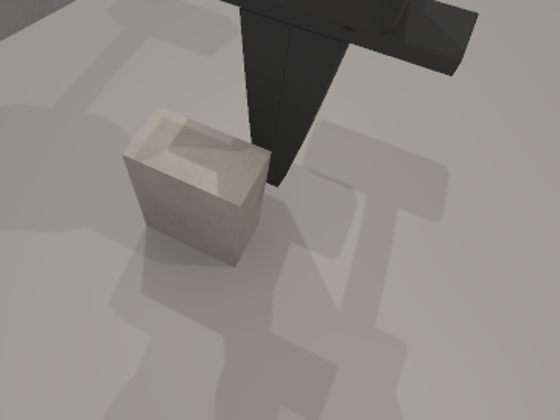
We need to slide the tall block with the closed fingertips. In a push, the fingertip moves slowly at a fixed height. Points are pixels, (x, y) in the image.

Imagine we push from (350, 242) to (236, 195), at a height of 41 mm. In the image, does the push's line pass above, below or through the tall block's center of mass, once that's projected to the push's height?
Through it

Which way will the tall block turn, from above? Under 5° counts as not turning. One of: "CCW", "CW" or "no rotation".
no rotation
